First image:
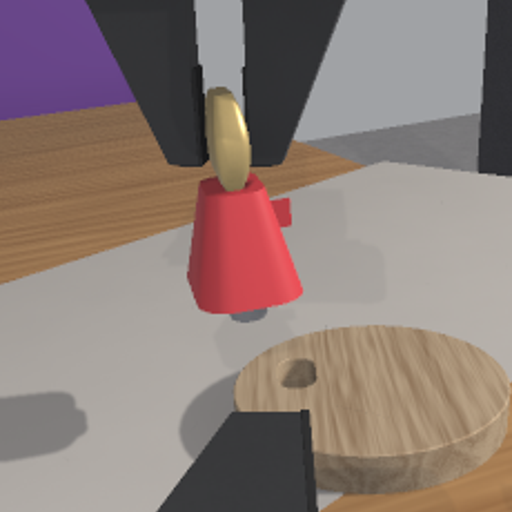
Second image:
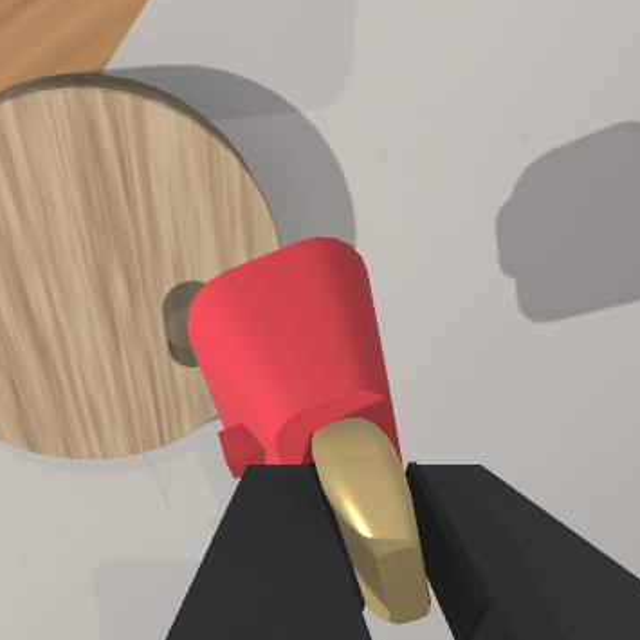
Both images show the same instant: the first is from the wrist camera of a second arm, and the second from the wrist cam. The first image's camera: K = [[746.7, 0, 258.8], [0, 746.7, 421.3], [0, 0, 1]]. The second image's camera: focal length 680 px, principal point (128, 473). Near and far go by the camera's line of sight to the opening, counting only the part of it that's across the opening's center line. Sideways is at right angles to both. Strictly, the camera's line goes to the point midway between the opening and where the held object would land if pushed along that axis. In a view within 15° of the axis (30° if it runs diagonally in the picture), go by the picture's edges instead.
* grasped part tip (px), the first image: (245, 308)
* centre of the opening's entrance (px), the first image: (296, 372)
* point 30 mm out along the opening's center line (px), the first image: (291, 288)
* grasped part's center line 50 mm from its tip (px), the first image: (225, 140)
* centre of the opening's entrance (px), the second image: (193, 326)
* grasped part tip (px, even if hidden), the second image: (281, 340)
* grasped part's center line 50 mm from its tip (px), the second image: (368, 516)
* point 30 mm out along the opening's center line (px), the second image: (211, 399)
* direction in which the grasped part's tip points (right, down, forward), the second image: [-0.06, -0.62, 0.78]
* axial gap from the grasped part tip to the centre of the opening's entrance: 28.5 mm
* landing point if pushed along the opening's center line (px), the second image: (253, 275)
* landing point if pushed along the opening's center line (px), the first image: (253, 389)

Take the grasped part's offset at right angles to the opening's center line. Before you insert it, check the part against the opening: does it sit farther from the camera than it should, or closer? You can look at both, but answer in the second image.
Closer

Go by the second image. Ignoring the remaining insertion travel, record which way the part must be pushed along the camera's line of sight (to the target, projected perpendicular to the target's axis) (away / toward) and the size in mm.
Away, 6.7 mm

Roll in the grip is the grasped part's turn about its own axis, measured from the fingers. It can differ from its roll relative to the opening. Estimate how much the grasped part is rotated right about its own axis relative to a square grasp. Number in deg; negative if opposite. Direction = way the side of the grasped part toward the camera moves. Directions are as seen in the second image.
-22

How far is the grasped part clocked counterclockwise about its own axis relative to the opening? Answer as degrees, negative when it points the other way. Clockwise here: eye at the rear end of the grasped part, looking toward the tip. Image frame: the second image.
12

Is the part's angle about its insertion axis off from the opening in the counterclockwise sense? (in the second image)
Yes.

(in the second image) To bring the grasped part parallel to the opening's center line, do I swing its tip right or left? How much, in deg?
right, 1°

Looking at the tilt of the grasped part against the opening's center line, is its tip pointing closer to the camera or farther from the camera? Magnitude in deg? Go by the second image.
farther, 2°

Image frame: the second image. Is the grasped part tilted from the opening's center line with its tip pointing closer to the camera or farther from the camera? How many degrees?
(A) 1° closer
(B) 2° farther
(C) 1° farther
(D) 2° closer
B
